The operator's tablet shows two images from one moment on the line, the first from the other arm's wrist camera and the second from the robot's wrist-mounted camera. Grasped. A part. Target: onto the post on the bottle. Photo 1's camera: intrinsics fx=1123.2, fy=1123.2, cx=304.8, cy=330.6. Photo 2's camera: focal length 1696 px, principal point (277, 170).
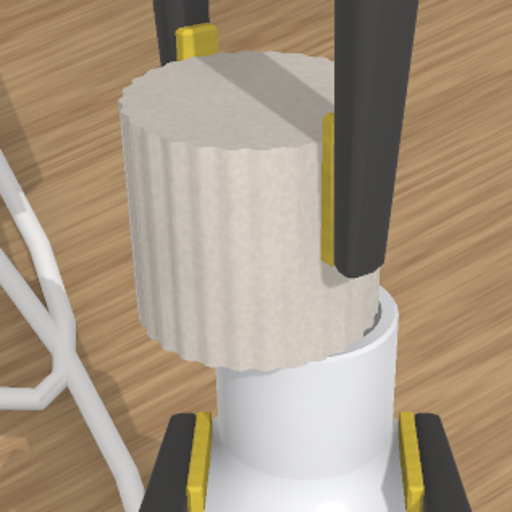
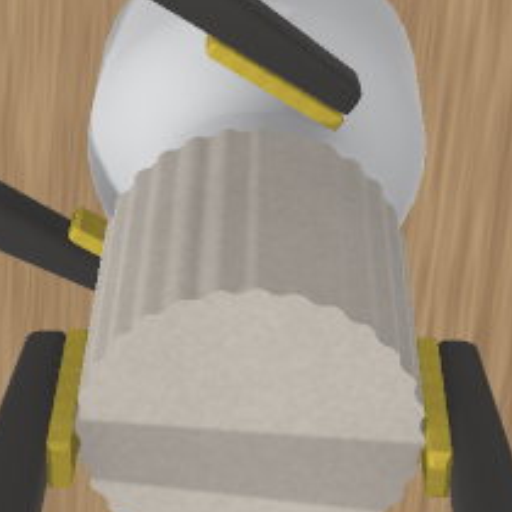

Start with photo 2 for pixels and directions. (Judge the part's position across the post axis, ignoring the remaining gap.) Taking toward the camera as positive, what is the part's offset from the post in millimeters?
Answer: 7.2 mm
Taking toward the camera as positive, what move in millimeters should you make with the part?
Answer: -7.2 mm
